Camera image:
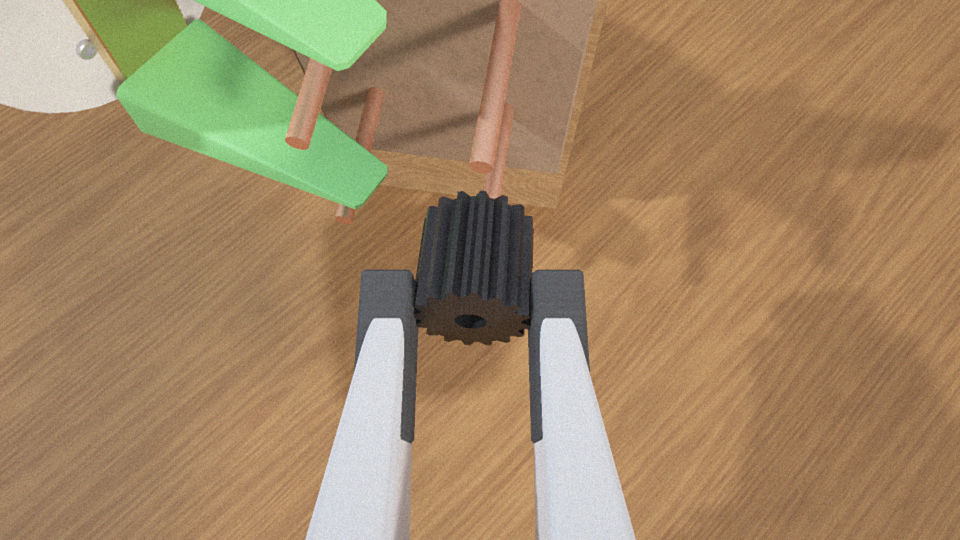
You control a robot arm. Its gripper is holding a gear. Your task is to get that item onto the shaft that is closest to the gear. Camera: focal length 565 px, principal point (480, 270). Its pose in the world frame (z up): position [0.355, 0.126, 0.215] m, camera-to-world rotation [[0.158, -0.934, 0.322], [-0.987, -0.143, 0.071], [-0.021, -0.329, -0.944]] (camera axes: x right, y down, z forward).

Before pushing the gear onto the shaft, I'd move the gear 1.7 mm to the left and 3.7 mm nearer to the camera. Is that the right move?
Not yet. Tilt the gear's rear end 4° to the left and 12° further from the camera, pivoting on its leading end. Then make that move, and slide it straight on.

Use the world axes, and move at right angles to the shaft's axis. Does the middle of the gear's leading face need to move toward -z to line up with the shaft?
no

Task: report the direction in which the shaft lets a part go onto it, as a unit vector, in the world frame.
[1.00, 0.00, 0.00]

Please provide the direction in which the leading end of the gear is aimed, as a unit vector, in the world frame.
[0.98, 0.09, -0.20]

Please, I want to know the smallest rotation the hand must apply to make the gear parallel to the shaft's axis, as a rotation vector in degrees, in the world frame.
[0, -11, -5]

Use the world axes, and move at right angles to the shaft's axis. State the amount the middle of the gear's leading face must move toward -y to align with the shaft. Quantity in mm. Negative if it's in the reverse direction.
-1.3

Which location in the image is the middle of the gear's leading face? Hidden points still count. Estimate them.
(479, 224)

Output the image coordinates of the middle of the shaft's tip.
(481, 167)

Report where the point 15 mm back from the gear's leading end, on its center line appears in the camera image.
(473, 287)

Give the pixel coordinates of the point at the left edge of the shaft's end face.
(468, 165)

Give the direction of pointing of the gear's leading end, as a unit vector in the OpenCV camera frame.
[0.07, -0.86, 0.51]

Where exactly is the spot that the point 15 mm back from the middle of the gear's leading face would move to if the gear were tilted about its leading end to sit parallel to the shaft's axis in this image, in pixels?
(467, 292)

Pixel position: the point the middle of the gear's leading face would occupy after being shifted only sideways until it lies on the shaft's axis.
(472, 216)

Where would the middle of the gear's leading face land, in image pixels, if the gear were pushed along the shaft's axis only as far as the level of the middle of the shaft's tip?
(487, 177)
